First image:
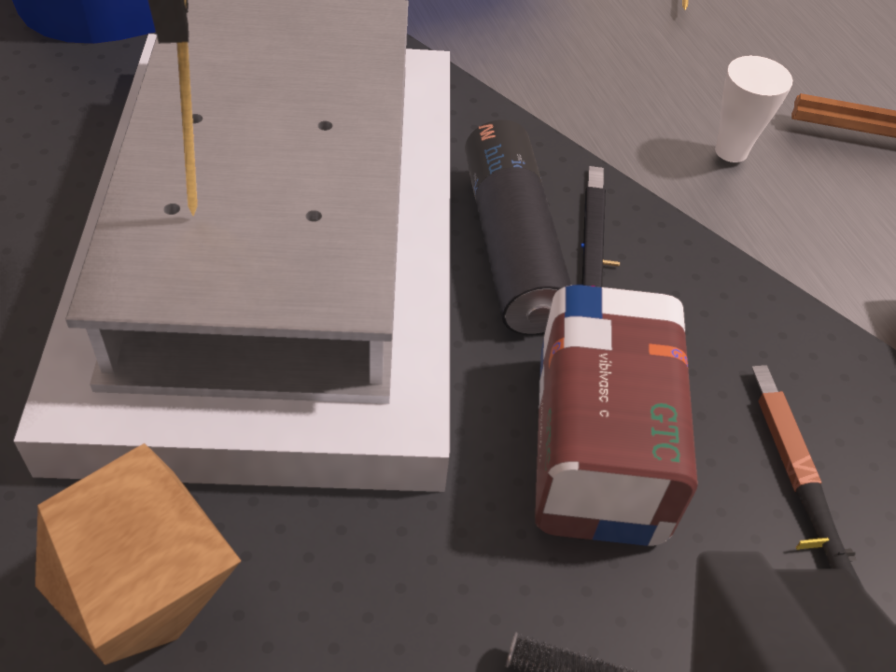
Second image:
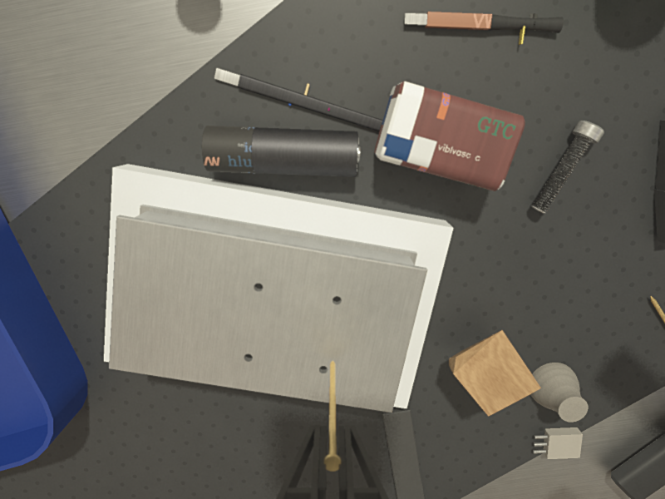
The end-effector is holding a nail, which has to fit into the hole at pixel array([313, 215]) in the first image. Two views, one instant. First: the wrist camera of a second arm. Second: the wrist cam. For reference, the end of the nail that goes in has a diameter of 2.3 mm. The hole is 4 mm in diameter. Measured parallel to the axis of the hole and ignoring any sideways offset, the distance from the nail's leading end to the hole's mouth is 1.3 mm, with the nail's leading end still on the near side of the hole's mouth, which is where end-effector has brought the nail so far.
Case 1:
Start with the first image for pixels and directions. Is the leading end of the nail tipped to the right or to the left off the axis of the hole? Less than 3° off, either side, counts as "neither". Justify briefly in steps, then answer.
Leading end at x=193, y=215
30 mm back along its center line: x=186, y=115
If it were straight, that would be at x=174, y=115
The difference has a component of 12.8 px to the right
At about 4.74 px/mm, that's 12.8 / 4.74 = 2.7 mm
Its tail end leans asin(2.7 / 30) = 5° that way, so its leading end points to the left
Answer: Left

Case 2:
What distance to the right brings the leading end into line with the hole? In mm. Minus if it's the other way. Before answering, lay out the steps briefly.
Leading end at x=193, y=215, hole at x=313, y=215
Gap along the axis ≈ 1.3 mm
Pushed straight in, it lands at x=193, y=219
Its miss has a component of 119.4 px to the left
Scale that way ≈ 4.18 px/mm
Offset = 119.4 / 4.18 = 28.6 mm
Answer: +28.6
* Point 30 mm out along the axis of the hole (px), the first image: x=308, y=118
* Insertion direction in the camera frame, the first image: [-0.07, 0.62, 0.78]
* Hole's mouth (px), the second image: x=336, y=300
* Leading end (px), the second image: x=332, y=361
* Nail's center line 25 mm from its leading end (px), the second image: x=332, y=387
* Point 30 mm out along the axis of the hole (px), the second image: x=337, y=331
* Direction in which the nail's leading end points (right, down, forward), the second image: [0.00, -0.19, 0.98]
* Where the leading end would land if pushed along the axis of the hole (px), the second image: x=332, y=359

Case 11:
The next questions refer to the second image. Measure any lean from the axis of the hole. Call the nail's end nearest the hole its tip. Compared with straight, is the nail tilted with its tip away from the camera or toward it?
It's tilted with its tip away from the camera.

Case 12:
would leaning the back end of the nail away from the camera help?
yes
